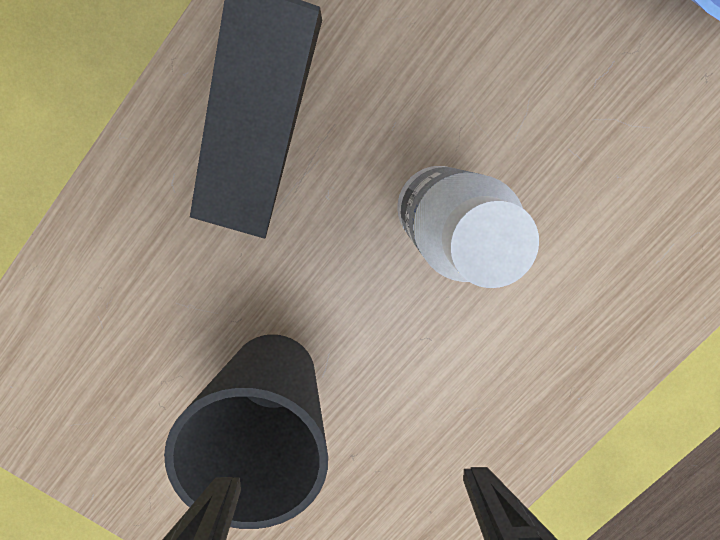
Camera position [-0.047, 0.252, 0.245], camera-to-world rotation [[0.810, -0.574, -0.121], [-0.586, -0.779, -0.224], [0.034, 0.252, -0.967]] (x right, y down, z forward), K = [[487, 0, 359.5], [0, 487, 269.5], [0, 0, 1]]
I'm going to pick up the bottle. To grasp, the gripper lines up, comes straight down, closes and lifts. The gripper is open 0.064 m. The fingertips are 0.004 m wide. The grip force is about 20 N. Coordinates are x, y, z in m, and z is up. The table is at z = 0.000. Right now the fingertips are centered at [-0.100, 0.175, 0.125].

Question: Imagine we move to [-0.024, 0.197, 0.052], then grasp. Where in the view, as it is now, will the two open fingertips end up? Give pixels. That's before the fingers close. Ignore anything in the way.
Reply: [390, 225] and [548, 221]

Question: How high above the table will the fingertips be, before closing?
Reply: 0.052 m

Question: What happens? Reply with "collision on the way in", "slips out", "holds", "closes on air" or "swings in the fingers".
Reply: holds
